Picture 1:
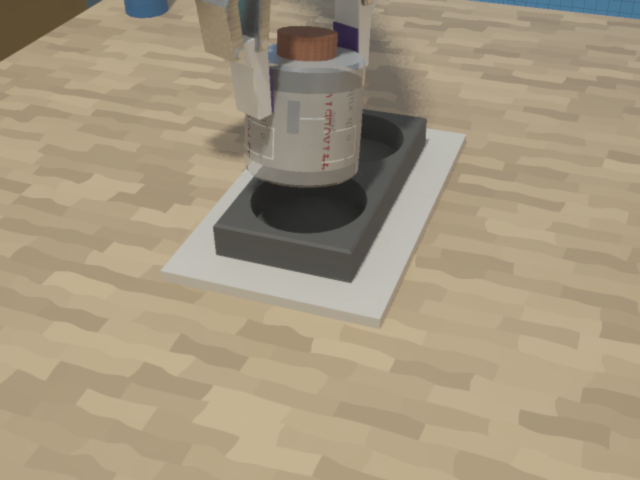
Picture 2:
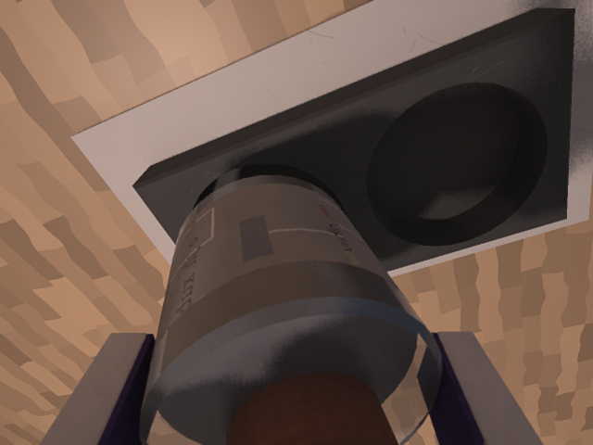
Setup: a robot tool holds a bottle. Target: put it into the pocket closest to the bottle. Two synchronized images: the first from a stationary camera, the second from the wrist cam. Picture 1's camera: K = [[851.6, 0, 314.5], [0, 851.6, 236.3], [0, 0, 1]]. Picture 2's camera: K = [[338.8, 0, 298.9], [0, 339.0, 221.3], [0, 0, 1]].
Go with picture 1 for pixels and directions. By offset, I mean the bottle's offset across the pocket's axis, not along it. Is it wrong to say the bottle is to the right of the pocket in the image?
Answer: Yes
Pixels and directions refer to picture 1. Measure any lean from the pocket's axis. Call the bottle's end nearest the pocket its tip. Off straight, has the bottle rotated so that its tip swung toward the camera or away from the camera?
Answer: Toward the camera
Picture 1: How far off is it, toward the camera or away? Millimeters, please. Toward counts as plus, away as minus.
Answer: -4 mm
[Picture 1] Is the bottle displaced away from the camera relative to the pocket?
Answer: Yes
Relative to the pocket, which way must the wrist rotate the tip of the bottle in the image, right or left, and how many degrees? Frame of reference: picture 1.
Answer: Right, 5 degrees
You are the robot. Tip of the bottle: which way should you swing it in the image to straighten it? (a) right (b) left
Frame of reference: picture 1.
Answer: a
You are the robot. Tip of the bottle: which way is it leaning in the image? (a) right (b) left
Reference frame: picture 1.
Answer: b
